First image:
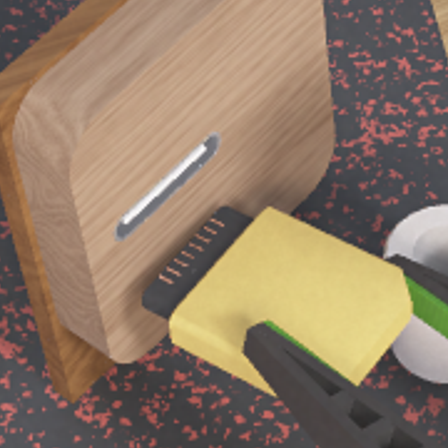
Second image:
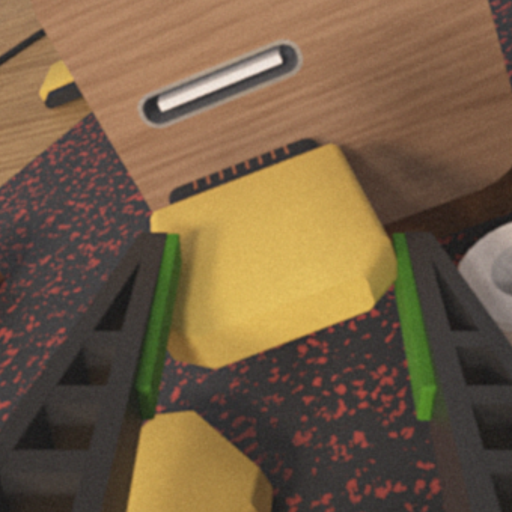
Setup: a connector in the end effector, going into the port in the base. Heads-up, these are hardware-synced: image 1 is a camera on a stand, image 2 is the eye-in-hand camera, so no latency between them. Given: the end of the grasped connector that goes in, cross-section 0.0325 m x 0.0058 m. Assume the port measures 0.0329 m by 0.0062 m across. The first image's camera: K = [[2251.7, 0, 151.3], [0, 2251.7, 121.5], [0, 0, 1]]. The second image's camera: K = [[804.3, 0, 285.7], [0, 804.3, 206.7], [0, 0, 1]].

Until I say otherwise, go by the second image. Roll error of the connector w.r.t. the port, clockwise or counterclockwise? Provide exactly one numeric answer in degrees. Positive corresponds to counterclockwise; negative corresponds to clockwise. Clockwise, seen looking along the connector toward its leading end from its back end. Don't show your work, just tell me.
-3
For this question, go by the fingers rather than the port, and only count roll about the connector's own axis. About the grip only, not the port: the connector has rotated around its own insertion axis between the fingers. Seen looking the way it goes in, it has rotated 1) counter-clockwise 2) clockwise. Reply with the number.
1
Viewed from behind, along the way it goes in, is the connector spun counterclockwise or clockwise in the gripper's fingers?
counterclockwise
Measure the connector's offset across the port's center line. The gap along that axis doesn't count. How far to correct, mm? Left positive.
4.4 mm
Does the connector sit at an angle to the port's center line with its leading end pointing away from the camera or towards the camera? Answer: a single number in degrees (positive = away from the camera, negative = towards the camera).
3
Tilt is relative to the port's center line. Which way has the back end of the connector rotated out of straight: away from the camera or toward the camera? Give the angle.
Toward the camera, 3°
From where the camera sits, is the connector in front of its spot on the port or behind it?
behind
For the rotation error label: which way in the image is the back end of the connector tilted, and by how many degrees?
Right, 6°
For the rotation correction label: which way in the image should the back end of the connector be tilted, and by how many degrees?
Left, 6°
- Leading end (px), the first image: [184, 255]
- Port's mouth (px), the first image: [168, 186]
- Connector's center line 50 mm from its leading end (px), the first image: [377, 350]
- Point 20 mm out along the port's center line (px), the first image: [237, 229]
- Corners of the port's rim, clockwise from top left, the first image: [115, 224], [215, 130], [218, 149], [119, 242]
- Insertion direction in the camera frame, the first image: [-0.73, -0.44, 0.51]
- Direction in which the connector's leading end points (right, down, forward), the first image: [-0.80, -0.37, 0.46]
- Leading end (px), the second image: [244, 174]
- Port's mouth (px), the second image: [219, 84]
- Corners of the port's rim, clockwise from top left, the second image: [138, 102], [290, 39], [301, 67], [152, 127]
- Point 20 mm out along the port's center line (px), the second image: [219, 130]
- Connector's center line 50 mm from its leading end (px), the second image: [285, 323]
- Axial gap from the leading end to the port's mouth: 4.5 mm
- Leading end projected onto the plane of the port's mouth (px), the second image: [243, 163]
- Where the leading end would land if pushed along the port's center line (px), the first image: [169, 245]
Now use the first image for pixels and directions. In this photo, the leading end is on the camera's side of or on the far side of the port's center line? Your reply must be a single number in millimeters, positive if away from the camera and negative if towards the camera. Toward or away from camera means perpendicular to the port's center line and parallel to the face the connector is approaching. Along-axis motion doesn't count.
14.8
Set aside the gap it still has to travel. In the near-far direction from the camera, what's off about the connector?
It's too far from the camera.
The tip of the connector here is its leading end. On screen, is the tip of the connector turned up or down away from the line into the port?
down
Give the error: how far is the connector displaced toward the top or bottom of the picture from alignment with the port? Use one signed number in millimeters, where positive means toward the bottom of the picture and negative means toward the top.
+10.9 mm
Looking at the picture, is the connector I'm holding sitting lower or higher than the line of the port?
lower
